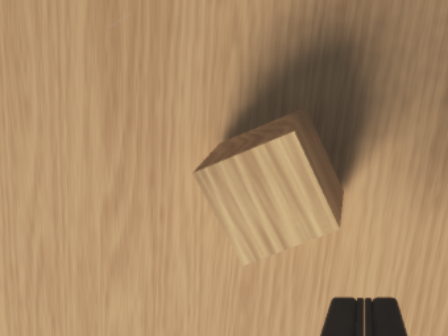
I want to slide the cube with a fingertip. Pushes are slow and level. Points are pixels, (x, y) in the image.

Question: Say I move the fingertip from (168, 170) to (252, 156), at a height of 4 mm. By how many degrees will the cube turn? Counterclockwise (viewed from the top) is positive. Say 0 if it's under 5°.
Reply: -25
